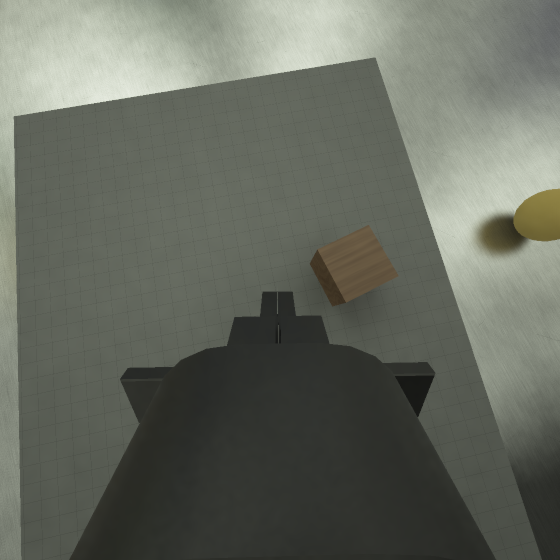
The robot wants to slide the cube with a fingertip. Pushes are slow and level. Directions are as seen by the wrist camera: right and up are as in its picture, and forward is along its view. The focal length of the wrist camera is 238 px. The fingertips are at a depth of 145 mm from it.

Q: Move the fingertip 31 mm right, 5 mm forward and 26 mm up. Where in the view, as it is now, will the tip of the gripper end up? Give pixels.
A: [327, 260]

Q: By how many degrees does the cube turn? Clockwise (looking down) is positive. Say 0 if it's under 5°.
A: 23

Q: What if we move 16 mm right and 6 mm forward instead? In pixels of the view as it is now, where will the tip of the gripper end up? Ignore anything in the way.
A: [303, 302]

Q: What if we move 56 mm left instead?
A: [186, 303]

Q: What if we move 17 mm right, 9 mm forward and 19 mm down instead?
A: [303, 331]
